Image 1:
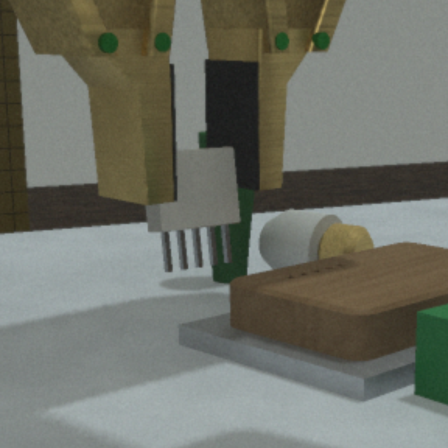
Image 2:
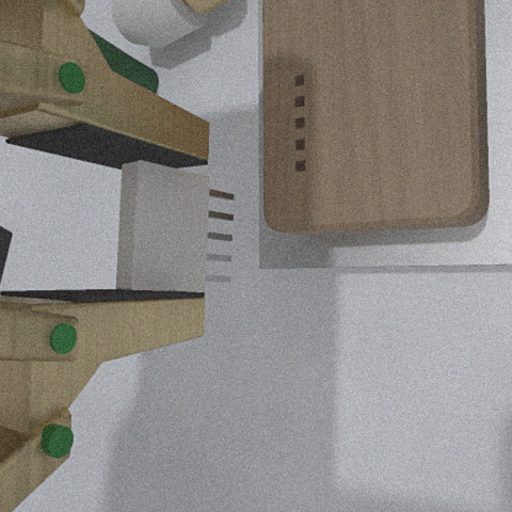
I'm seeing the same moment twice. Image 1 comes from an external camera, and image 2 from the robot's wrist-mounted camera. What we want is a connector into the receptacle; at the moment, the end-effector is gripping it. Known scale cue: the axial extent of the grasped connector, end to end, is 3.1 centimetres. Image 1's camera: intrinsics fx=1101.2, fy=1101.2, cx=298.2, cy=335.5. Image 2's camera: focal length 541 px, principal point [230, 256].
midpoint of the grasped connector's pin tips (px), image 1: [199, 267]
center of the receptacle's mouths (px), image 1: [316, 270]
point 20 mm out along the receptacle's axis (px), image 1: [317, 197]
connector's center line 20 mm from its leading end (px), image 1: [191, 191]
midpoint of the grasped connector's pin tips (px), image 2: [230, 238]
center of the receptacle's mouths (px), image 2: [299, 122]
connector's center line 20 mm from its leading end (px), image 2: [168, 230]
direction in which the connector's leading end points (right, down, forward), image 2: [0.69, 0.06, 0.72]
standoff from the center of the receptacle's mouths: 2.1 mm
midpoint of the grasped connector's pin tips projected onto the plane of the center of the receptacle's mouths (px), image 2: [235, 238]
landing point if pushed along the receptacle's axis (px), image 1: [199, 275]
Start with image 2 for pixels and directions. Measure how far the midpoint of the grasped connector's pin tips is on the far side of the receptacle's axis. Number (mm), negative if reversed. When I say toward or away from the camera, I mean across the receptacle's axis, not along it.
8.2
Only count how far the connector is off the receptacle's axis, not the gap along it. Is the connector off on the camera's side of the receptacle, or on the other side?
the other side
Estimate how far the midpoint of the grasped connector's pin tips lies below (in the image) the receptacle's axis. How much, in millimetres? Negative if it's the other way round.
30.9
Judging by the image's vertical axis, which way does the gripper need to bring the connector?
Up
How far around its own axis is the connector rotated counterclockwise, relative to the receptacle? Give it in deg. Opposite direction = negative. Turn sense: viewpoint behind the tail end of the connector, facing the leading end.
-2
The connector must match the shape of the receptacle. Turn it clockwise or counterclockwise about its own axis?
counterclockwise
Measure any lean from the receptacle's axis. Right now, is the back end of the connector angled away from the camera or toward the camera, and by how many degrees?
Away from the camera, 9 degrees
